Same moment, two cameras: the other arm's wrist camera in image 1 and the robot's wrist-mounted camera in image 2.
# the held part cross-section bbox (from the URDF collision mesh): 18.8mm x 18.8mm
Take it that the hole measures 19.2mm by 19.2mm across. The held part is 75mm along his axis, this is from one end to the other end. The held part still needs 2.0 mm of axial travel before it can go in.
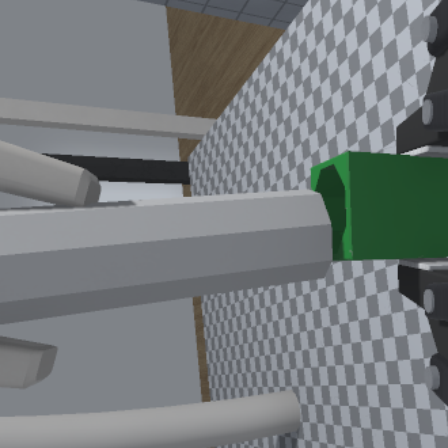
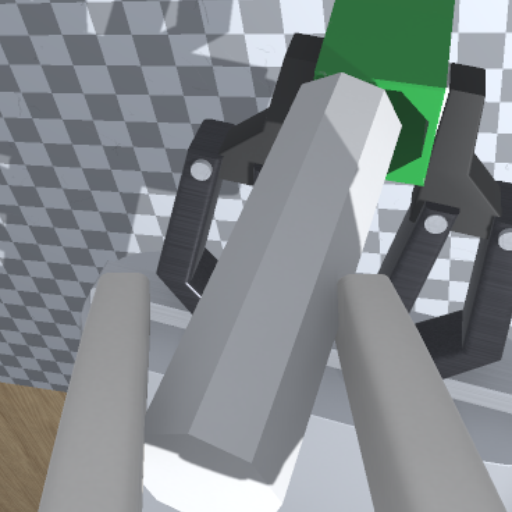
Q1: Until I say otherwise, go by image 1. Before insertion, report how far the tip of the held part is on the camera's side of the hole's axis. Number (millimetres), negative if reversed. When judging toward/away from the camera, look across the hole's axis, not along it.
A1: -2.7

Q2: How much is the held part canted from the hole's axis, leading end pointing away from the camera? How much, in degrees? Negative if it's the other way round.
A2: -0.1

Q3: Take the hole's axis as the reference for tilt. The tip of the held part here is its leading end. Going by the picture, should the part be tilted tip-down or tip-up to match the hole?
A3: tip-down

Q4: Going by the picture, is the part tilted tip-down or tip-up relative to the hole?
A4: tip-up

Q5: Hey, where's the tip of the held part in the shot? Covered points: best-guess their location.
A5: (316, 233)

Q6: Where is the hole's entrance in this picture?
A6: (328, 210)

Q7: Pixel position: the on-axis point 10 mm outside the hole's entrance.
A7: (283, 209)

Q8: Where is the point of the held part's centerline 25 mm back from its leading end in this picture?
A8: (197, 245)

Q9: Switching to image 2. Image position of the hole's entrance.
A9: (370, 131)

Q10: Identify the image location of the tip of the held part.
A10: (343, 121)

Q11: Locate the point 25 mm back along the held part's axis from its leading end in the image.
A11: (307, 212)

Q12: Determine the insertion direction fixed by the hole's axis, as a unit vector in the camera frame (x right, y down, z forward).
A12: [0.28, -0.68, 0.67]

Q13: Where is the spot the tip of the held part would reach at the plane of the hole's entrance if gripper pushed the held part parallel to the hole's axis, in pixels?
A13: (345, 114)

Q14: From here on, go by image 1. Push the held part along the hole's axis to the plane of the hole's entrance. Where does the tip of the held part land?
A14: (324, 233)
